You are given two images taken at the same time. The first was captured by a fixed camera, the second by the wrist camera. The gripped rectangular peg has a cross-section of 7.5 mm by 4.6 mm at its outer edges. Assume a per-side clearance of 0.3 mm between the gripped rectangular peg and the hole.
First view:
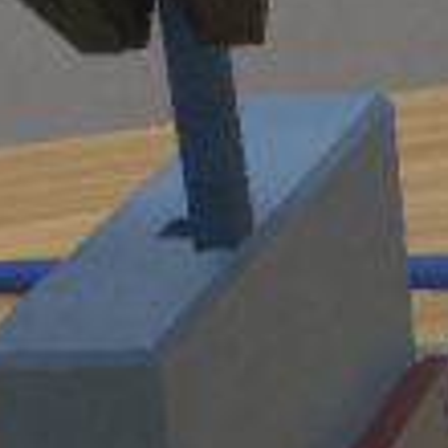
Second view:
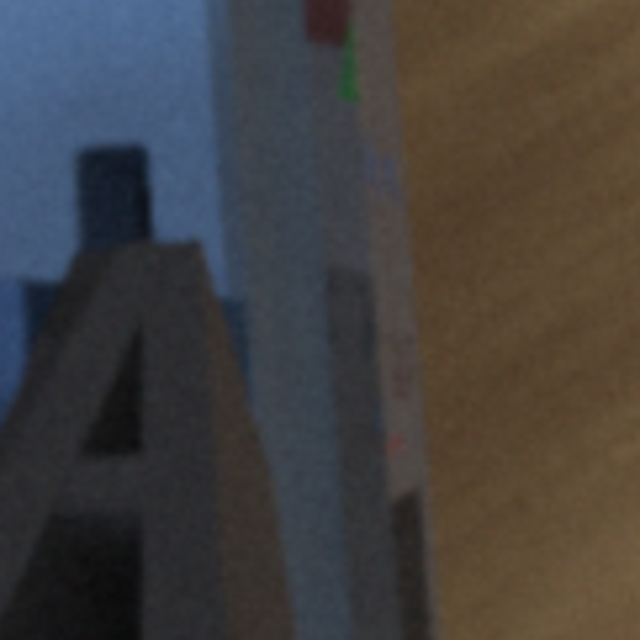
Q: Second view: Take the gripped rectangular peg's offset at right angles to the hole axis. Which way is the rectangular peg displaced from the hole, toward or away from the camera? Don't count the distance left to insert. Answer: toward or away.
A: toward
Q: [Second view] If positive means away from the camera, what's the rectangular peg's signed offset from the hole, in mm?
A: -9.3 mm
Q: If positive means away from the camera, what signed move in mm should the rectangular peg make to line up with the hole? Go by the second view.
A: +9.3 mm
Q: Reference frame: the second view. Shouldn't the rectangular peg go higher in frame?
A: Yes
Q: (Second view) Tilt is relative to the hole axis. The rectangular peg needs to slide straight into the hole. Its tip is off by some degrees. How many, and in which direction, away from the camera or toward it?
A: 2 degrees, toward the camera.
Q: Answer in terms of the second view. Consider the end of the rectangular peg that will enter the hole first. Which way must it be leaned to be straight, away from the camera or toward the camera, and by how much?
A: Away from the camera, 2°
